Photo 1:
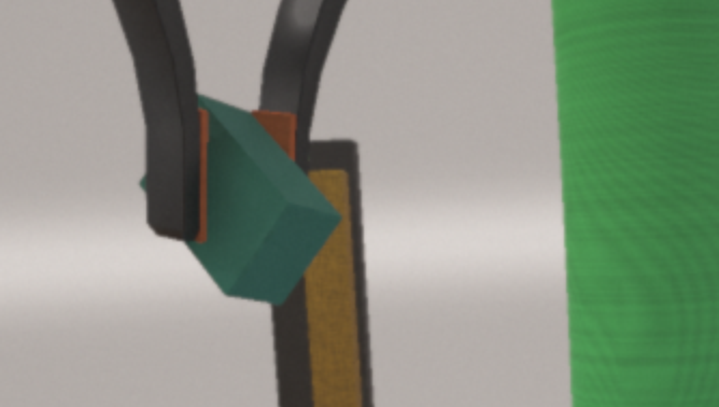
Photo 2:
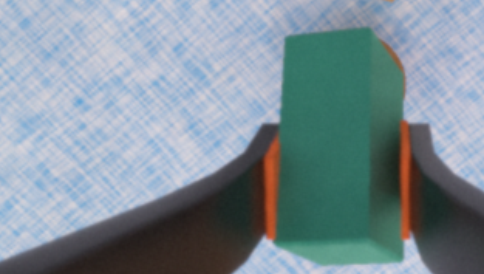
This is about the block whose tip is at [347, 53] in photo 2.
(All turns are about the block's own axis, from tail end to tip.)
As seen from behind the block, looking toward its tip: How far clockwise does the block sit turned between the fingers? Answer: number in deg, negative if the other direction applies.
-15
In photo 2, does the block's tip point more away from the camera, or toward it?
away
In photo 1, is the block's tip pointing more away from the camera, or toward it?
toward
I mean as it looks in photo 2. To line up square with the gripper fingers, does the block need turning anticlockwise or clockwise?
clockwise
